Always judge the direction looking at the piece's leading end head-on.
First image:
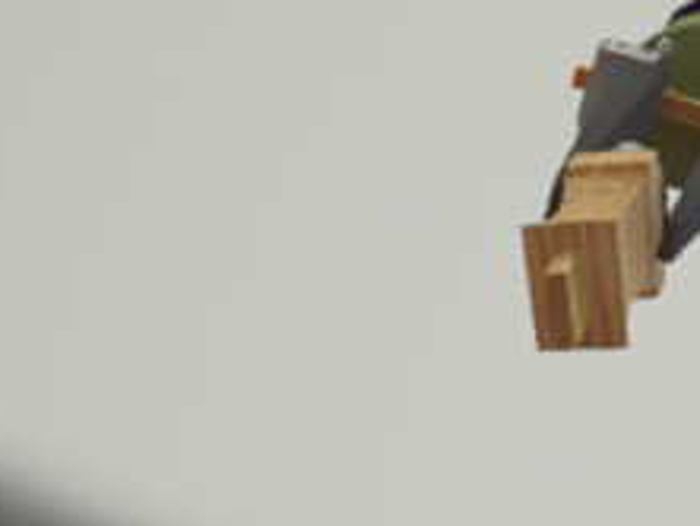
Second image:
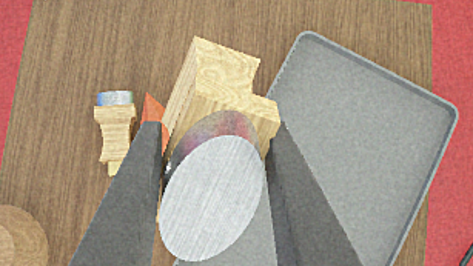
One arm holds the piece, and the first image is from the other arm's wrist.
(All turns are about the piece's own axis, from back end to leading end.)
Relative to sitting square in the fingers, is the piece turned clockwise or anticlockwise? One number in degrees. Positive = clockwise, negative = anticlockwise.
-21
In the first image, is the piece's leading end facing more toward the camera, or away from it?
Toward
